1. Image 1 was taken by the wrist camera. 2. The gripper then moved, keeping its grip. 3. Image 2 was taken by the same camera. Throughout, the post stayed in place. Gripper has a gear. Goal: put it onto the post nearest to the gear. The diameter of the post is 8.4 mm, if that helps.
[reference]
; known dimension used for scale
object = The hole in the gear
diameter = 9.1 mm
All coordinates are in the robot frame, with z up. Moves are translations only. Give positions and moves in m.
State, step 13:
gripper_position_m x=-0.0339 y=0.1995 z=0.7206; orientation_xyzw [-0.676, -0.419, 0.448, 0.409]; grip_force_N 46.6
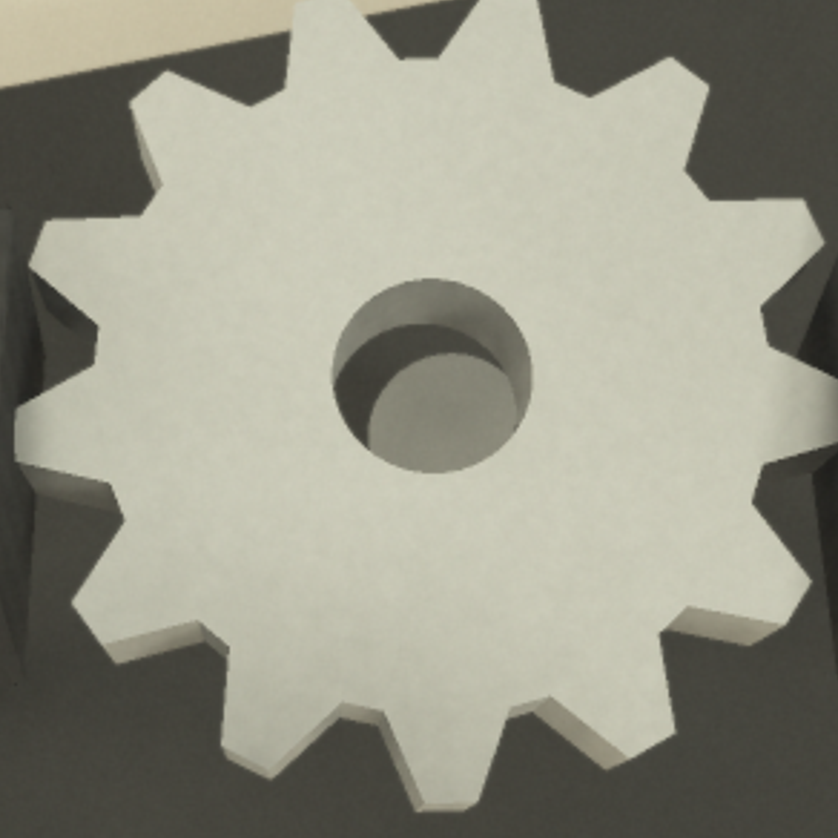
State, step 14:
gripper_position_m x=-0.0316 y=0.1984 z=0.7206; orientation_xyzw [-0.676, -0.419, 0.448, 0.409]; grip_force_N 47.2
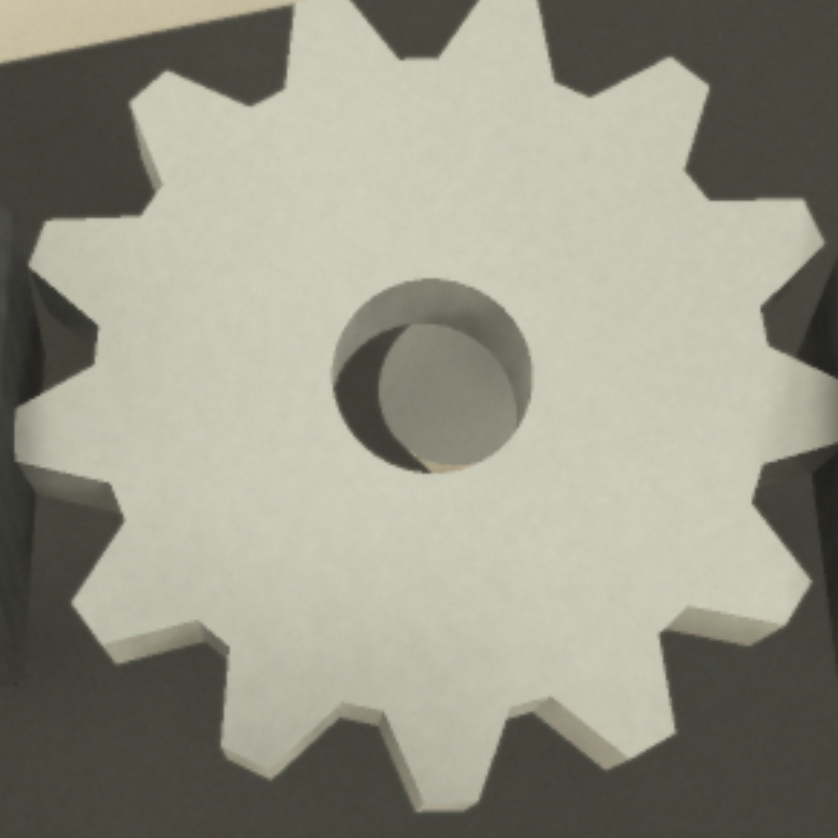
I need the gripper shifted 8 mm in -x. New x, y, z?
x=-0.0396 y=0.1984 z=0.7206
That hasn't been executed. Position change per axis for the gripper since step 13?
x=0.0023 y=-0.0011 z=0.0000
